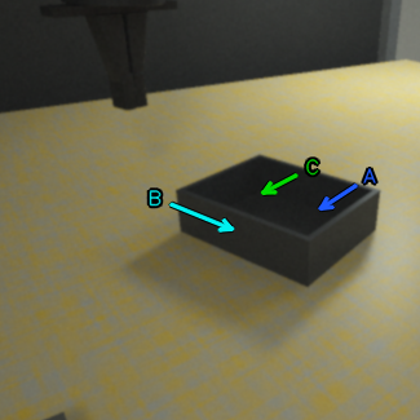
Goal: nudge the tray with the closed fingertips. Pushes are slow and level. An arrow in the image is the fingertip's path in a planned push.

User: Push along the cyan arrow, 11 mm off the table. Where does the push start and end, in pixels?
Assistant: From (171, 204) to (231, 229)

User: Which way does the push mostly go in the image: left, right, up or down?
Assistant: right

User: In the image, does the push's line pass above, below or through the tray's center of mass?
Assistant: Below it

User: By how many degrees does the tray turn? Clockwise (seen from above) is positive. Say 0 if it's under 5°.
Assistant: -20
